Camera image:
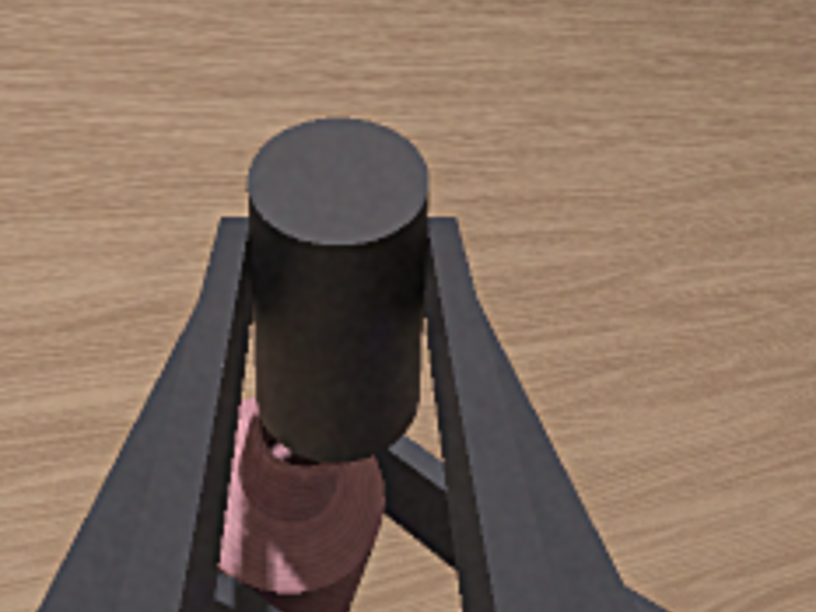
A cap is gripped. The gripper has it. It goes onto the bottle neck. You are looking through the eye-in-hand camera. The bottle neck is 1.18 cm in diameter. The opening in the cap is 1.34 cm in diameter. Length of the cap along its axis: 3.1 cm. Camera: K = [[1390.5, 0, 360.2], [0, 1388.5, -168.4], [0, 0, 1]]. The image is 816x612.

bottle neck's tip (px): [301, 426]
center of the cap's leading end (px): [338, 392]
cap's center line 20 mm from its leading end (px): [338, 258]
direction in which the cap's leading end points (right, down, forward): [-0.01, 0.88, 0.48]
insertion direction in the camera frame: [-0.20, 0.81, 0.55]
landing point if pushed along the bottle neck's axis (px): [320, 450]
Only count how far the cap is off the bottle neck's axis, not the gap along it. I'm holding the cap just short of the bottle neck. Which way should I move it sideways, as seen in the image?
Left.
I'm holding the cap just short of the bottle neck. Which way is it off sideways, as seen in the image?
Right.
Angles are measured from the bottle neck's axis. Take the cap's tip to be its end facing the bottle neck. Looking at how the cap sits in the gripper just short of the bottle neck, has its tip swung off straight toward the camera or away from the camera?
Its tip has swung 2° toward the camera.
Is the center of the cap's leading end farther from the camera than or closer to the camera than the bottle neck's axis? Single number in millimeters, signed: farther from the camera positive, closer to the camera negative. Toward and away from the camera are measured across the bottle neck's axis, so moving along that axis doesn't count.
-2.0
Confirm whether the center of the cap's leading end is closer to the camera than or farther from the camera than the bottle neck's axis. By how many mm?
2.0 mm closer
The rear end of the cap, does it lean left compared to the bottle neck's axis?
yes
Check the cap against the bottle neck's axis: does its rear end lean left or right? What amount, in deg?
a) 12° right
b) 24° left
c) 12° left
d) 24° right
c
